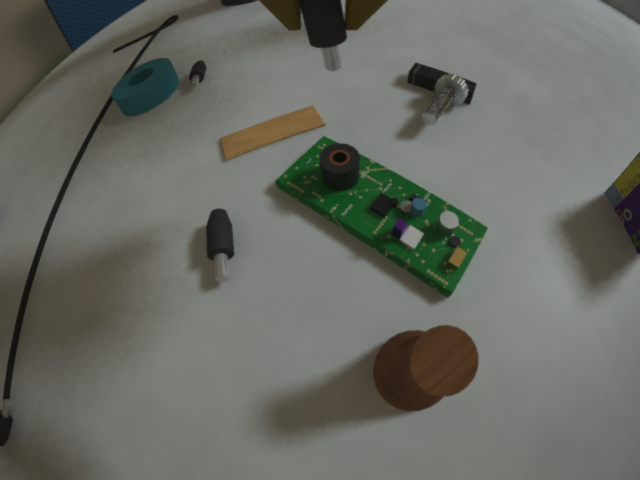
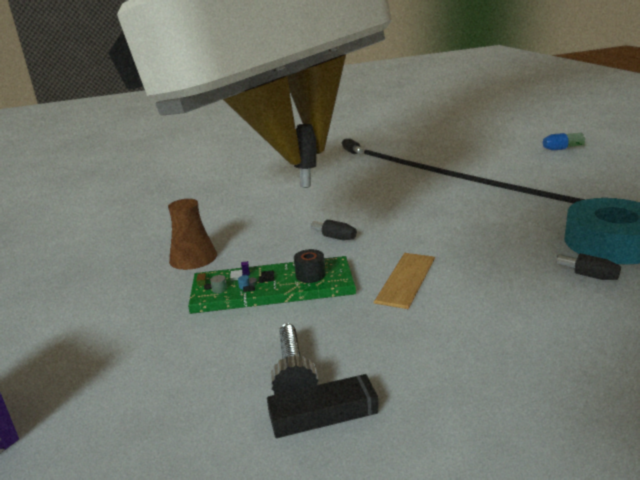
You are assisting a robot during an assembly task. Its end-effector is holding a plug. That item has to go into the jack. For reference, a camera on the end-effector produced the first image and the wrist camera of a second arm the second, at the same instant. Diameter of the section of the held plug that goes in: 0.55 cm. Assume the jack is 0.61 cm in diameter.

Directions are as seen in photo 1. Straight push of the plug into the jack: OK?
No. Tilt the plug's top 6° to the right, pivoting on its tip. Move the plug 2.3 mm toward the viewer. Then guide it straight in.
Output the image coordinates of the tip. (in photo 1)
[333, 68]
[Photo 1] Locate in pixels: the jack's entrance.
[339, 157]
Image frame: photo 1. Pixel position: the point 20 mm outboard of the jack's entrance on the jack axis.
[337, 120]
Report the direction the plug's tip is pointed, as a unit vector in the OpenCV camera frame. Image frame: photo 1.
[0.19, 0.44, 0.88]
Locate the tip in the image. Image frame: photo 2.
[305, 187]
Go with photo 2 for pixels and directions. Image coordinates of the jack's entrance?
[308, 256]
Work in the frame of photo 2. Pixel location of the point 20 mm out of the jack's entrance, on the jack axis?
[305, 222]
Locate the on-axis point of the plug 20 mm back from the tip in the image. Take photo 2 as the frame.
[304, 148]
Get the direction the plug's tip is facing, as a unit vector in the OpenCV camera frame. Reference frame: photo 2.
[0.01, 0.93, 0.36]
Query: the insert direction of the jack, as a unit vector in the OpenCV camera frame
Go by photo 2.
[0.07, 0.90, 0.44]
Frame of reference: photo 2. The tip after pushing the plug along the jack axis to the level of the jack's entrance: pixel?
[311, 257]
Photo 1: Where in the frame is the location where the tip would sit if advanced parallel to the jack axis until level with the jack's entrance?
[338, 153]
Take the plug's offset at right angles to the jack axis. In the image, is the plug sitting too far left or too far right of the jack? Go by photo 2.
Right
